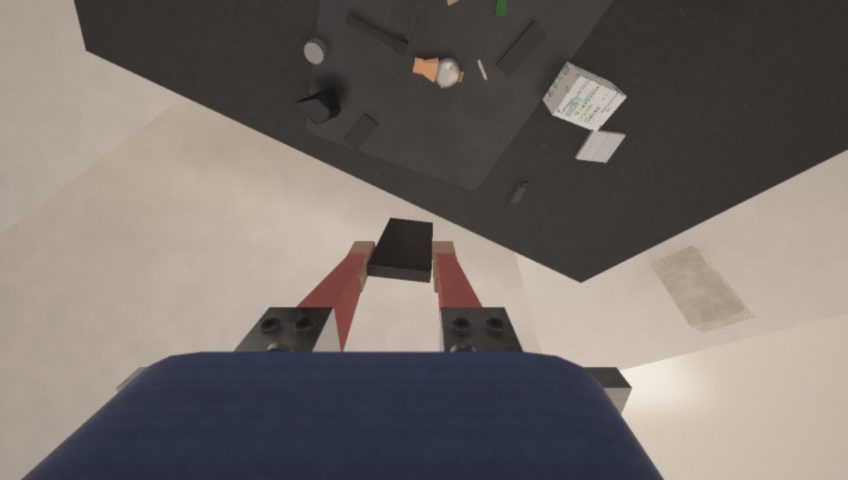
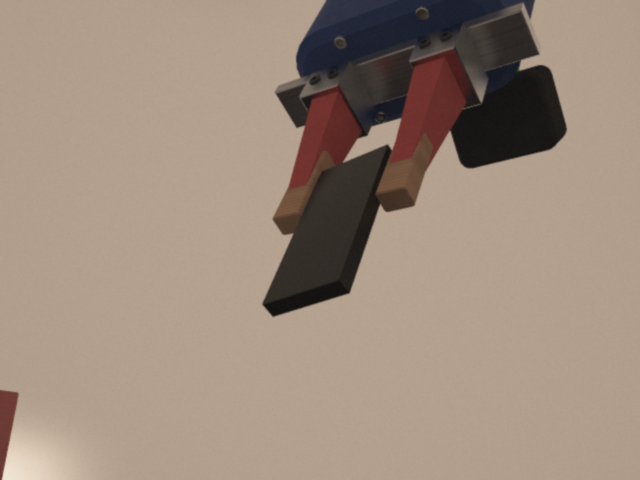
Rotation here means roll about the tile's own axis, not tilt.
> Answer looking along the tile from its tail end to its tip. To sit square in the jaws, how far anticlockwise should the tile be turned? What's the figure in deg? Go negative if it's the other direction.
+6

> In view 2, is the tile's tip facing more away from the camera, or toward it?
toward

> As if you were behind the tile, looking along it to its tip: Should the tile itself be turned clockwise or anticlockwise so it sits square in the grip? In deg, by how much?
anticlockwise, 6°
